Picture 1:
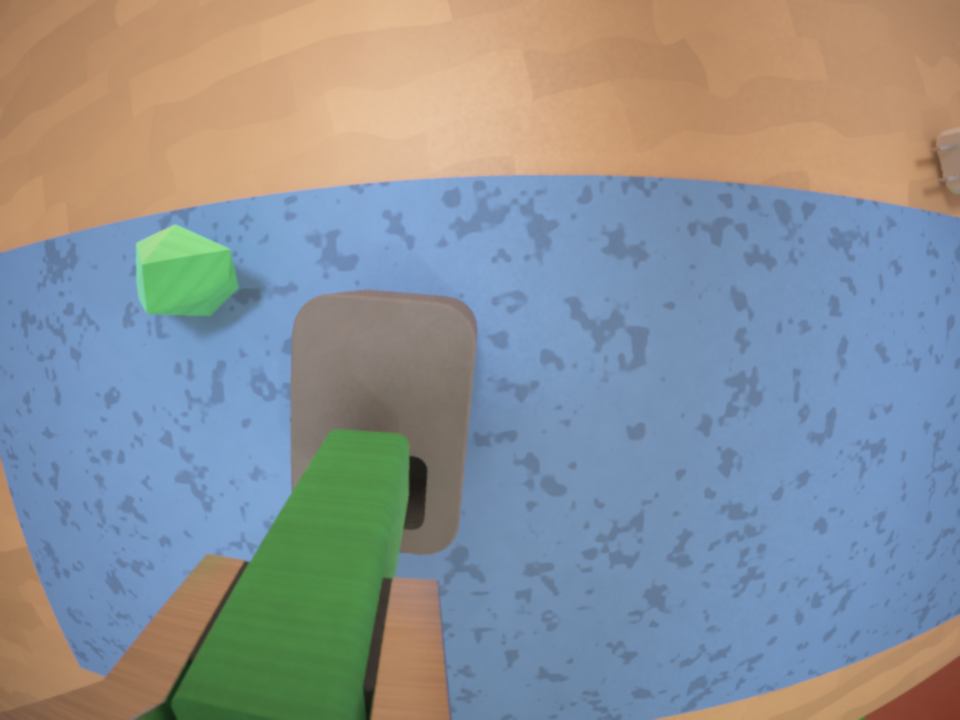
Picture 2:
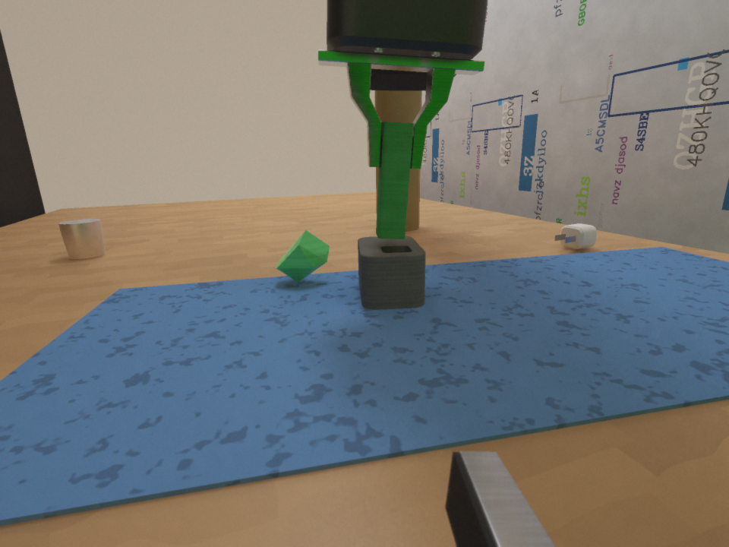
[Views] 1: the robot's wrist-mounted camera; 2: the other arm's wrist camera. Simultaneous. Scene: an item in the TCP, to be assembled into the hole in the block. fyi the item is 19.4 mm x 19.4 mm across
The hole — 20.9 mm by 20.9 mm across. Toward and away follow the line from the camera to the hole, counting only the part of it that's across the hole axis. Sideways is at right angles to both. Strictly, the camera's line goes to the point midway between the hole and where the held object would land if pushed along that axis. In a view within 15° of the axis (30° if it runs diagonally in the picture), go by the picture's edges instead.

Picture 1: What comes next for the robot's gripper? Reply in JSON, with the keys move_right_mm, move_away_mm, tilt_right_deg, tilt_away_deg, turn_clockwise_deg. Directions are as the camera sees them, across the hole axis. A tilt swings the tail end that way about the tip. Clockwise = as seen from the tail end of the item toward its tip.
{"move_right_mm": 6.2, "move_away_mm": 7.0, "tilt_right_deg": -4, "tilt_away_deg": -2, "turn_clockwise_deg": 2}
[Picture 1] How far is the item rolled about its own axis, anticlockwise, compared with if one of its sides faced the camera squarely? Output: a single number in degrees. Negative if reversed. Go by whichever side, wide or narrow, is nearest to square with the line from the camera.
19
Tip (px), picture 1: (367, 469)
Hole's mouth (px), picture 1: (385, 491)
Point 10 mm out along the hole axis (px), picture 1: (377, 508)
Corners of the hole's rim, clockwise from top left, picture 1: (346, 448), (428, 457), (423, 531), (345, 521)
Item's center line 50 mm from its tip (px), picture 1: (317, 612)
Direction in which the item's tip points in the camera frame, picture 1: [-0.05, -0.22, 0.97]
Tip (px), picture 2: (390, 235)
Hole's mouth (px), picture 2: (395, 249)
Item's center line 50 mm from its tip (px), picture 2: (394, 164)
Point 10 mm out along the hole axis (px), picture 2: (395, 235)
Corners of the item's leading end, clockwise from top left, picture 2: (375, 232), (400, 232), (405, 239), (378, 238)
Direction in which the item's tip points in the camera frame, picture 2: [-0.04, 0.95, 0.32]
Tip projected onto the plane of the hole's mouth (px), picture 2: (390, 246)
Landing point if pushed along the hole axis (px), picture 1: (374, 457)
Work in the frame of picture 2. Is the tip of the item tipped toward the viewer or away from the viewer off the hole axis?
Away
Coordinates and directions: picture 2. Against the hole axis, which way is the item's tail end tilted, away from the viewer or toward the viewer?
Toward
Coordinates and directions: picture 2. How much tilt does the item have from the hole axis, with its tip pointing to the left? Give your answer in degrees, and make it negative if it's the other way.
4
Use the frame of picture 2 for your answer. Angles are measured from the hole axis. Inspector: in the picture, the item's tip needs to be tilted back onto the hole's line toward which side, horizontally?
Right
